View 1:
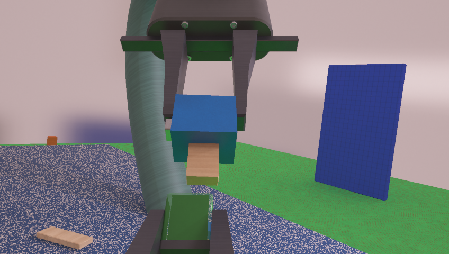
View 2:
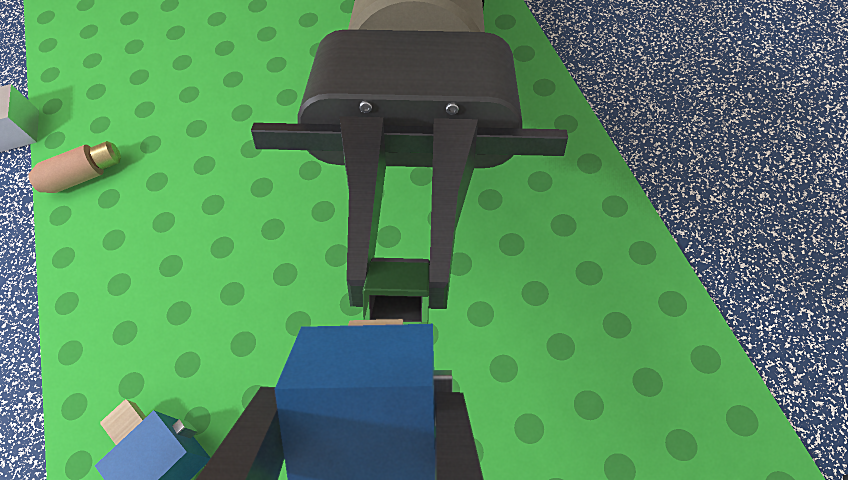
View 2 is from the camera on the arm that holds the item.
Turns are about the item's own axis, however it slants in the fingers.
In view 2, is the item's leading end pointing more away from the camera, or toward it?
away

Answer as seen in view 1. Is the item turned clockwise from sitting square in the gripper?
yes
